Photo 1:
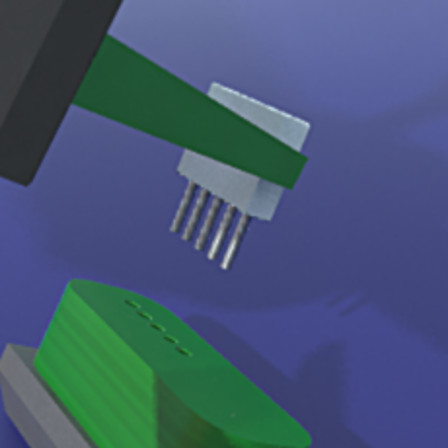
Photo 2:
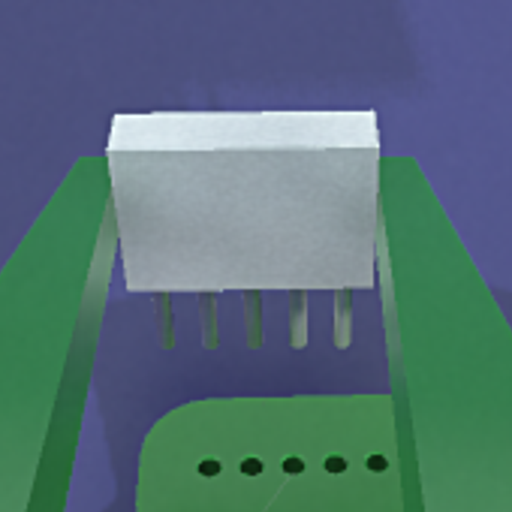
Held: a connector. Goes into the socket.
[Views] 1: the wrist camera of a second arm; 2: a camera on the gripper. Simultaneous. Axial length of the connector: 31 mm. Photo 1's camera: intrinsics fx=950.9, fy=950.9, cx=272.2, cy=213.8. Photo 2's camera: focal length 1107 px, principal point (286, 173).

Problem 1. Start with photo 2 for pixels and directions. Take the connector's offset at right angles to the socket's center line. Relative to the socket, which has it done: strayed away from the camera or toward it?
away

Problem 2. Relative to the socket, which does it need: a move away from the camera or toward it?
toward

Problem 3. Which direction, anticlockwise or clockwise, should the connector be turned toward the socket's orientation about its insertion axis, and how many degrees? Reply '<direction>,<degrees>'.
anticlockwise,2.1

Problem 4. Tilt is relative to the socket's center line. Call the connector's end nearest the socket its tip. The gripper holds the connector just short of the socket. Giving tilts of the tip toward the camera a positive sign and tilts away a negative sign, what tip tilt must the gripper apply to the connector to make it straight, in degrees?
+2.0°

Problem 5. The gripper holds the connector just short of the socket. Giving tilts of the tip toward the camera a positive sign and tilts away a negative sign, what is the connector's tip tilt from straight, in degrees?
-2.0°

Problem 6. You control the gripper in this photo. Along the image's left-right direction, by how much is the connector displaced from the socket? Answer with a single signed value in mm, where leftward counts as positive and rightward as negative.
+5 mm

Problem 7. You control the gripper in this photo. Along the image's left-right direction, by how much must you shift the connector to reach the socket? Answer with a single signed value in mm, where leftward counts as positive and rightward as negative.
-5 mm
